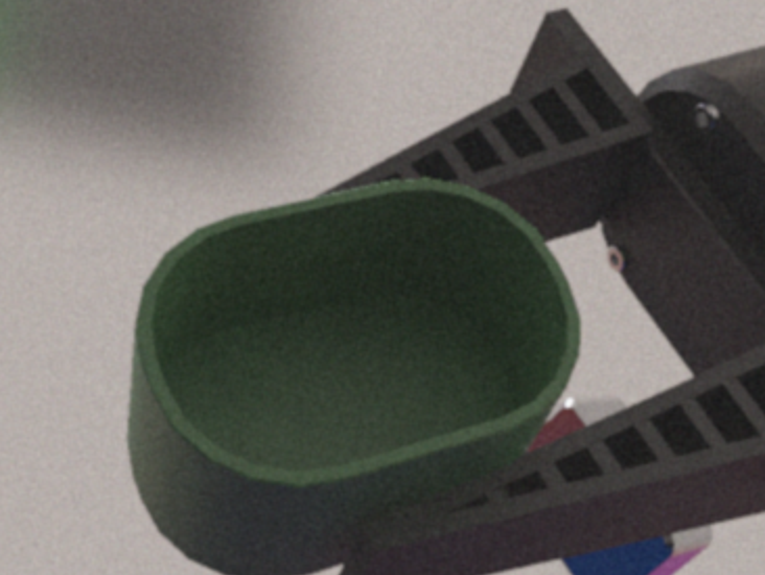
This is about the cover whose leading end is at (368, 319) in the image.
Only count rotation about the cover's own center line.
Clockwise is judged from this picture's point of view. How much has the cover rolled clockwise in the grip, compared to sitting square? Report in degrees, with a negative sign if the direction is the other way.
8
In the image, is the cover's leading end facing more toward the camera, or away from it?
Toward
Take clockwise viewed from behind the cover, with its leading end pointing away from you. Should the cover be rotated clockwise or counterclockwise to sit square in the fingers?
Clockwise
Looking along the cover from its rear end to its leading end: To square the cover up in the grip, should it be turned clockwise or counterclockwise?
Clockwise
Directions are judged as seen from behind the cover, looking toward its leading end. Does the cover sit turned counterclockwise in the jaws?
Yes
